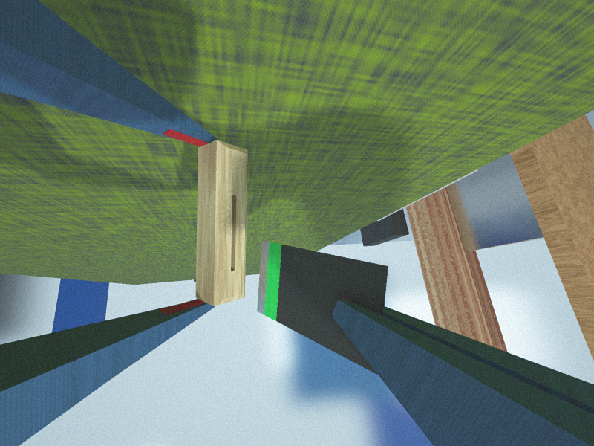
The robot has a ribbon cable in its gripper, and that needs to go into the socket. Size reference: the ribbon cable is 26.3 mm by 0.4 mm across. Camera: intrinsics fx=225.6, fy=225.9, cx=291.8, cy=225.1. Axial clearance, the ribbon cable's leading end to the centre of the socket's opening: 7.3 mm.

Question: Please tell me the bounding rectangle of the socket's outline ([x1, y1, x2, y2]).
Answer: [231, 194, 236, 270]

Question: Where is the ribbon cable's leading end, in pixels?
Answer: (259,276)

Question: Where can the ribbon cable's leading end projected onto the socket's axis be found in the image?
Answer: (246,233)

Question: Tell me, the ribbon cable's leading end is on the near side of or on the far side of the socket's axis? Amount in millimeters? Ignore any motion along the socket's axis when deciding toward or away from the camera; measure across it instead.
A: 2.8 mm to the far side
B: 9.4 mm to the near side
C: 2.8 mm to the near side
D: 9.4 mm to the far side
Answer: D

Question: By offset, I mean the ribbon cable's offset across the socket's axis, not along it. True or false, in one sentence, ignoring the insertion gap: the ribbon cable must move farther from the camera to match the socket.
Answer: False, it must not move farther from the camera.

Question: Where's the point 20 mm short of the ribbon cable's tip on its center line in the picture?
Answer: (302,291)

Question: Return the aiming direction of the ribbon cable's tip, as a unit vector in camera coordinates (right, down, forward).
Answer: [-0.75, -0.09, 0.66]

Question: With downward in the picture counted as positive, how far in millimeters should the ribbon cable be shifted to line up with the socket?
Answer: -14.0 mm

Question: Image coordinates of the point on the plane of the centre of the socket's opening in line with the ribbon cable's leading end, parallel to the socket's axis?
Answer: (247,272)

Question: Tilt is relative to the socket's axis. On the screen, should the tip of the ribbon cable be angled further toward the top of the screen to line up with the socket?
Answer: No

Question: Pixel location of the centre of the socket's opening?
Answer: (234,232)
